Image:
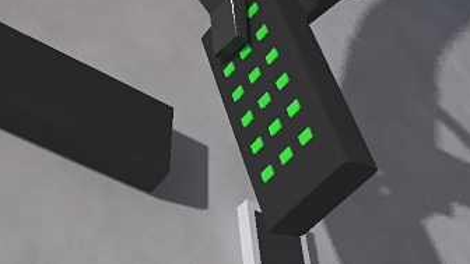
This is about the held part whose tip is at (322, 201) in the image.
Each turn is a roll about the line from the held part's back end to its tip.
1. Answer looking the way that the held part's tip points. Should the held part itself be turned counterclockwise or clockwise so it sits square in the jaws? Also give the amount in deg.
8.2° clockwise
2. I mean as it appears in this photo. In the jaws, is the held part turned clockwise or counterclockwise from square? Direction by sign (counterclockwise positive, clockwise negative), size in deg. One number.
-8.2
